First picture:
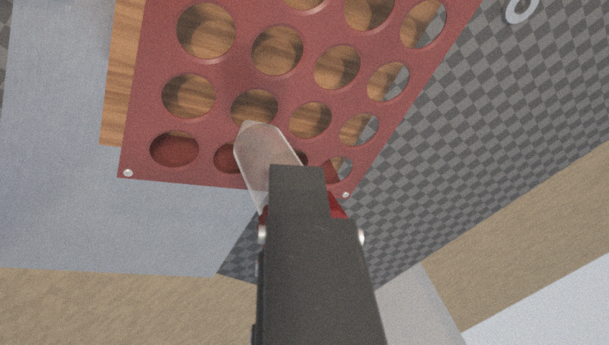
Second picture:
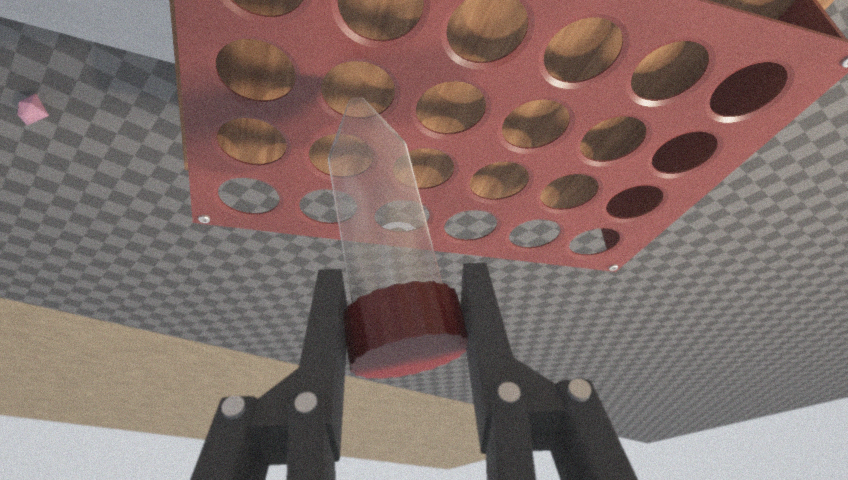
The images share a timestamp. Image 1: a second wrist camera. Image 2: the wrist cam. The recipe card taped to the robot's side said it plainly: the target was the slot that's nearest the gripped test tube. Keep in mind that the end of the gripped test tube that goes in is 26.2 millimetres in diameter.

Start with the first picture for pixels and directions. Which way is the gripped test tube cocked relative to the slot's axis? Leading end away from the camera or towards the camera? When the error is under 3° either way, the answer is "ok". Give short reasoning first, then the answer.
If it were straight, the gripped test tube would be seen about 38° from end-on
It's seen about 31° from end-on
Its rear end leans 38 - 31 = 7° towards the camera, so its leading end points away from the camera
Final answer: Away
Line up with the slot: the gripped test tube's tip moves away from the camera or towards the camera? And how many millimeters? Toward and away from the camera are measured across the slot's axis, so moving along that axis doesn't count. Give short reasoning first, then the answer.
The first picture: leading end at (247, 125), slot at (254, 111)
The second picture: leading end at (357, 103), slot at (358, 93)
Let g be the gap along the axis, d the offset away from the first picture's camera, and s the offset to the right in the first picture
s ≈ -6.0 mm
In the first picture it looks 5.7 mm out along the axis: 0.6 g + 0.8 d + 0.02 s = 5.7
In the second picture it looks -0.4 mm across the axis (right is positive): -0.93 d + 0.38 s = -0.4
Solving: g = 12.4 mm, d = -2.0 mm
Final answer: Away, 2.0 mm
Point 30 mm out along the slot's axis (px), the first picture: (266, 145)
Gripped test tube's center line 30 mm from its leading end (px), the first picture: (263, 154)
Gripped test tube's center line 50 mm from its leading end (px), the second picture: (382, 224)
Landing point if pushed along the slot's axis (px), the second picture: (357, 79)
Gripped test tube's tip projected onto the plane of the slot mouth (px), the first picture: (243, 111)
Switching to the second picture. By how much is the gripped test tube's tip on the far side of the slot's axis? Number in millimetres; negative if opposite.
-6.3
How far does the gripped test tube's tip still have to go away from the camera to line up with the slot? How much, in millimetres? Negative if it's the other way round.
+6.3
